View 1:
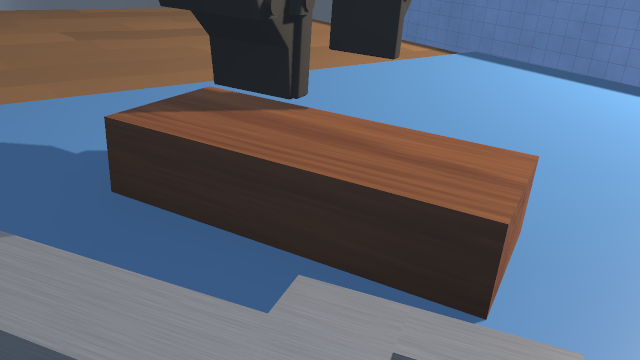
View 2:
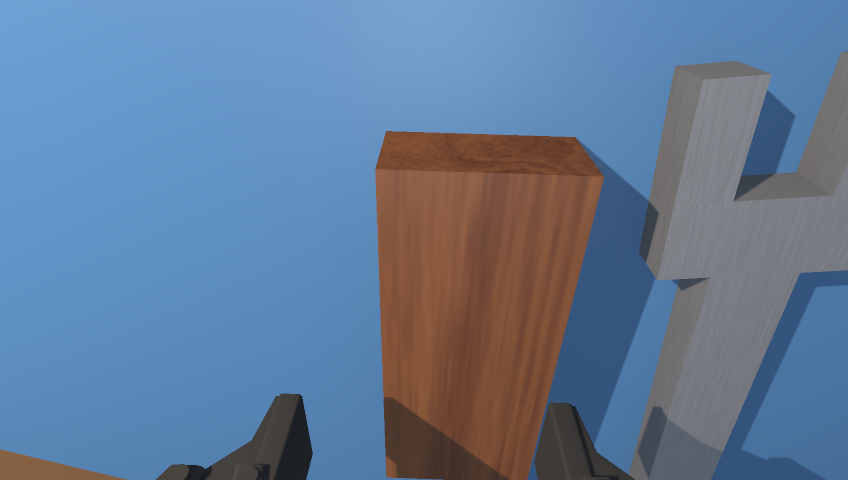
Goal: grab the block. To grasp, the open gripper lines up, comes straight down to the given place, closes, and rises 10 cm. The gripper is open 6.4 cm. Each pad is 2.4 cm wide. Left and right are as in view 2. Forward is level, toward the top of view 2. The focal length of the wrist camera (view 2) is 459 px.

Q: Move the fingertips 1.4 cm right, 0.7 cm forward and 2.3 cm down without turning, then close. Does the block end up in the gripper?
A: Yes.
